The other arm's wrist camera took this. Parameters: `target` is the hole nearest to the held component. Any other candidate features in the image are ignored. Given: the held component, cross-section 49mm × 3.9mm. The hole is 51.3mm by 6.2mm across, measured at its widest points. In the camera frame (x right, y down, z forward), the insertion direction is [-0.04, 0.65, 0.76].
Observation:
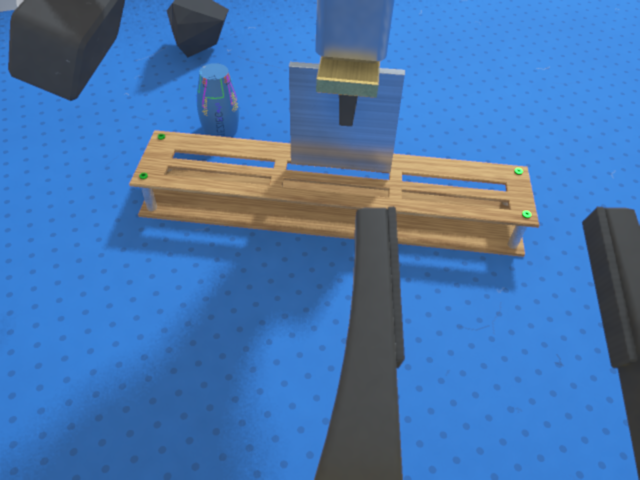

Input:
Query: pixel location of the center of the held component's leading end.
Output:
[340, 166]
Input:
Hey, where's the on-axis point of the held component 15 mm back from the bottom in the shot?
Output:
[342, 141]
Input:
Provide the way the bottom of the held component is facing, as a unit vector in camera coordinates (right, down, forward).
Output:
[-0.02, 0.68, 0.73]
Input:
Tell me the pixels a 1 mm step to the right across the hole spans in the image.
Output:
2.0
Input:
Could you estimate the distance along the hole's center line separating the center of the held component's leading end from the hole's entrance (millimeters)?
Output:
2.6
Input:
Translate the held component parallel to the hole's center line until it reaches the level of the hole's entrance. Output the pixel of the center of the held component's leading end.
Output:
[340, 170]
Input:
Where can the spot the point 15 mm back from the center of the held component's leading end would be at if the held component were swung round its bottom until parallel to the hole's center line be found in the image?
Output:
[342, 142]
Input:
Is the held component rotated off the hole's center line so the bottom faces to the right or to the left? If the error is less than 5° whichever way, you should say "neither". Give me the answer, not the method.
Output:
neither
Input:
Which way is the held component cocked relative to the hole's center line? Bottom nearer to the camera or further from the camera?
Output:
nearer
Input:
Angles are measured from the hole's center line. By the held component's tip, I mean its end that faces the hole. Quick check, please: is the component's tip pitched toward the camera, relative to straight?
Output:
Yes
